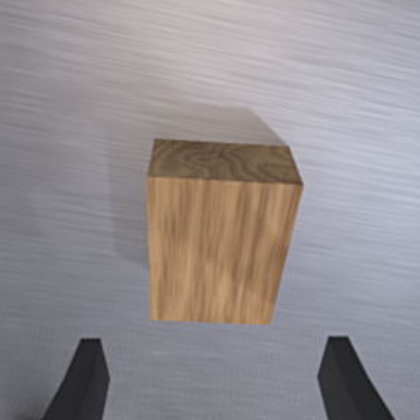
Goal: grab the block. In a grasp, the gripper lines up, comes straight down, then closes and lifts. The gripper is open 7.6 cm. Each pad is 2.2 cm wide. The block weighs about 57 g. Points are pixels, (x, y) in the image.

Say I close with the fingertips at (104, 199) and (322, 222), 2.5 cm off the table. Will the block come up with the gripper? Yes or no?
Yes
